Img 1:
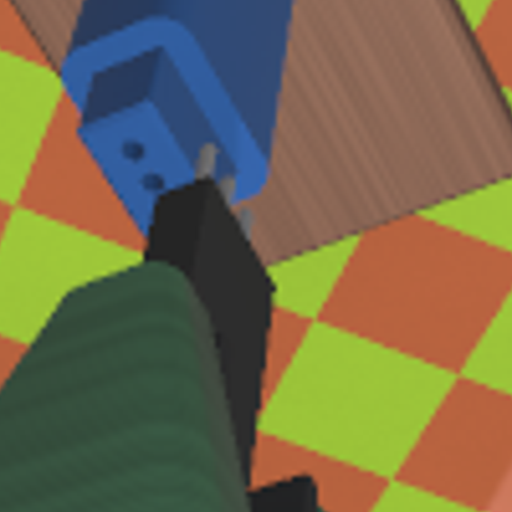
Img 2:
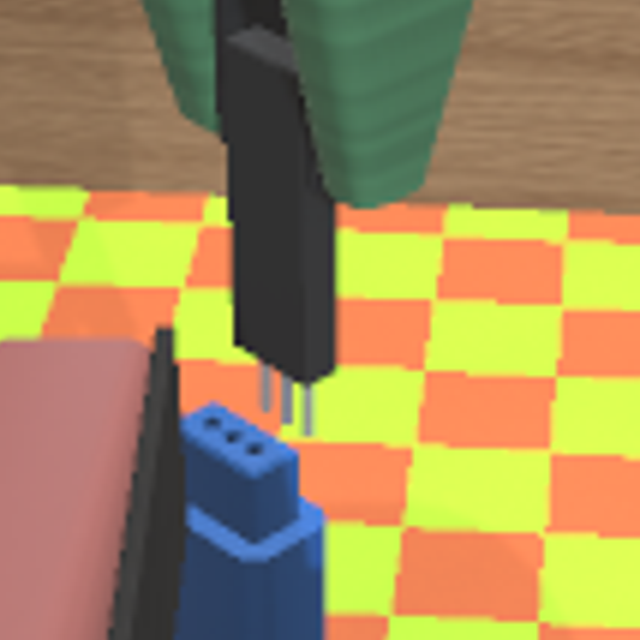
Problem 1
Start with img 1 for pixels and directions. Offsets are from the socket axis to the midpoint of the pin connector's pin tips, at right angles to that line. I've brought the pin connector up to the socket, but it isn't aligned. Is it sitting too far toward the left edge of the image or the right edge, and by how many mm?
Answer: The right edge, 4.5 mm

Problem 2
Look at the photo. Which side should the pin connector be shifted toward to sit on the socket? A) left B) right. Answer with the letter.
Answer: A

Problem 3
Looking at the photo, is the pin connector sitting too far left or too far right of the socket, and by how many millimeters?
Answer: Too far right, 4.5 mm

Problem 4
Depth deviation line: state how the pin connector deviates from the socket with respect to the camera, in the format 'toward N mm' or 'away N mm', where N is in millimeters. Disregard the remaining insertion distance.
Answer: toward 1.3 mm
